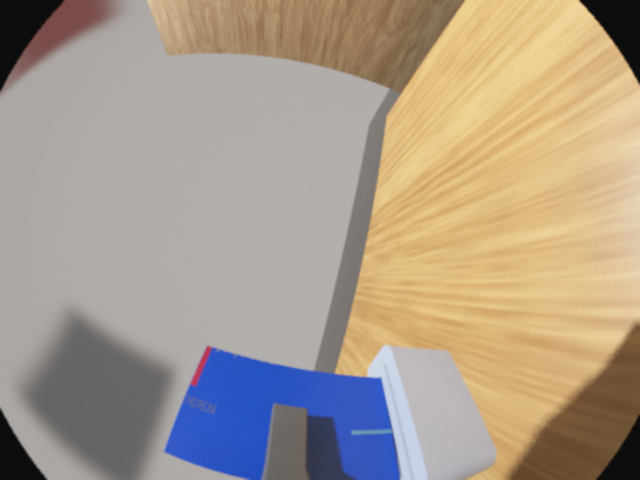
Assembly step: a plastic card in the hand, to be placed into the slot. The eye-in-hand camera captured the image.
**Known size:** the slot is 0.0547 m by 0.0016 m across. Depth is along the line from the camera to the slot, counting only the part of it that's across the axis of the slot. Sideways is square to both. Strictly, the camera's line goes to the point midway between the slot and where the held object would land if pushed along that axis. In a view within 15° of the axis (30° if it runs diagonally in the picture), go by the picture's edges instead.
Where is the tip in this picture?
(390, 425)
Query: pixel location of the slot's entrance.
(390, 423)
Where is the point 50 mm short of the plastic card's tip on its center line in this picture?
(274, 418)
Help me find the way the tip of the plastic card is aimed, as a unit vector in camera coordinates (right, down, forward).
[0.96, 0.24, 0.12]
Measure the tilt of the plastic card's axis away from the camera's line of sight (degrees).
59°
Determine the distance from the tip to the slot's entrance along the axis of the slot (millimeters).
0.2 mm
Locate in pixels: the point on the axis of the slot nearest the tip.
(390, 423)
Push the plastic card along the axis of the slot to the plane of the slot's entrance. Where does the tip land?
(390, 425)
